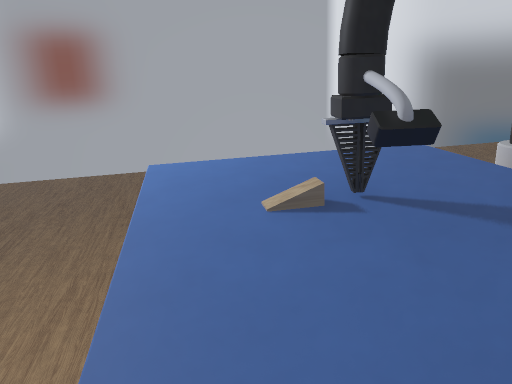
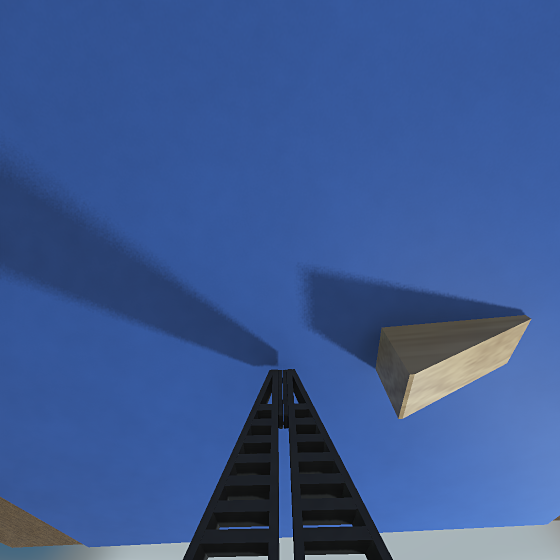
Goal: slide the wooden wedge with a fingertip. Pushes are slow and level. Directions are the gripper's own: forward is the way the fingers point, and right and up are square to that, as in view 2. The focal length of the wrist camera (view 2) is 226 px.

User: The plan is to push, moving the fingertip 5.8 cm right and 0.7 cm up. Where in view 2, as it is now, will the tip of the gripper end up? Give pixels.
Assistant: [390, 364]

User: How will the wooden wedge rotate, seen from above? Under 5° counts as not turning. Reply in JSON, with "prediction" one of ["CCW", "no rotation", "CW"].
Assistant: {"prediction": "no rotation"}
